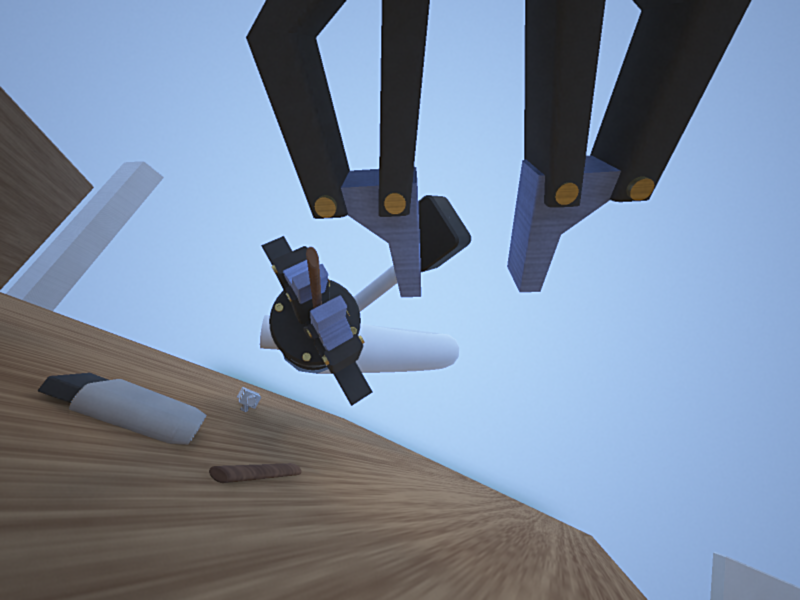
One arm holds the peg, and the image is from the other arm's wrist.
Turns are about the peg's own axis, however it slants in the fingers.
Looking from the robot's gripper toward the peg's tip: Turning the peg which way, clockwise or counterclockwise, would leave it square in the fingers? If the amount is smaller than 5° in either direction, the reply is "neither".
clockwise
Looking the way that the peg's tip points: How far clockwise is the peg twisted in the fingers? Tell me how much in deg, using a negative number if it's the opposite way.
-17
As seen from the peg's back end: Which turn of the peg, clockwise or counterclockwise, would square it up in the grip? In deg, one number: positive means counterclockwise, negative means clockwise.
-17
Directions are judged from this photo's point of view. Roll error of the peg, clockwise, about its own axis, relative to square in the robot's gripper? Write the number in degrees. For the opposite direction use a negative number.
17
